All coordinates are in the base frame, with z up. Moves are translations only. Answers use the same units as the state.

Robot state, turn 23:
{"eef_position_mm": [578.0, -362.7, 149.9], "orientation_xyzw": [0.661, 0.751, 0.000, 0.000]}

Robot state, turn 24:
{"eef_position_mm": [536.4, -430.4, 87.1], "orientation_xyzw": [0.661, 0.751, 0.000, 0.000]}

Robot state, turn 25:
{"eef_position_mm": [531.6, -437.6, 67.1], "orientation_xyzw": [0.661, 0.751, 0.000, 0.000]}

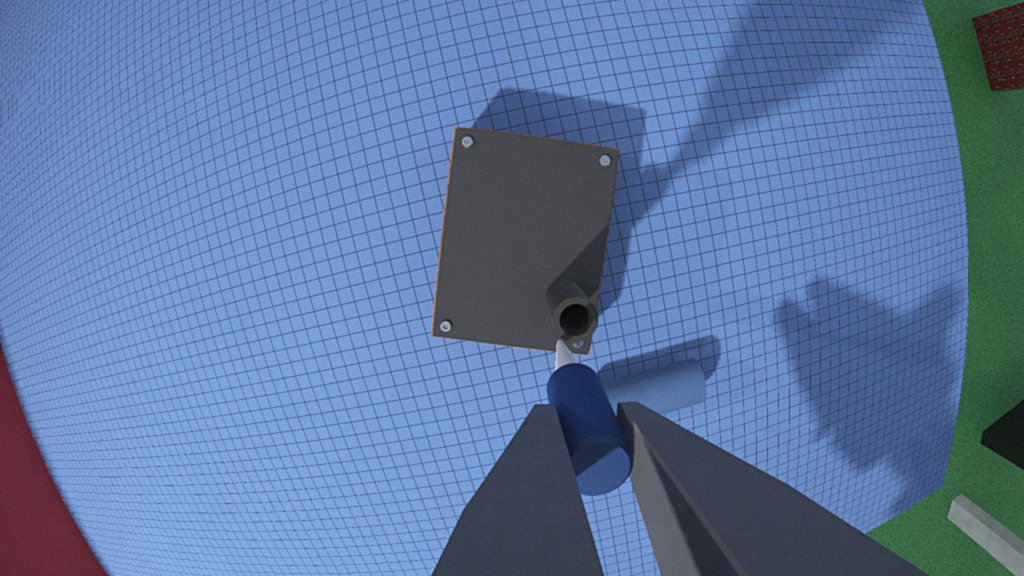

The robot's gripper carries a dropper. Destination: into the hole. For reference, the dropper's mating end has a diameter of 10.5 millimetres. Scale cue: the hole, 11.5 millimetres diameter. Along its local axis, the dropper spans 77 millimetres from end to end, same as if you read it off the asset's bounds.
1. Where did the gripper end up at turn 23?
[578.0, -362.7, 149.9]
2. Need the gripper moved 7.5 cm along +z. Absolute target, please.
[531.6, -437.6, 142.1]
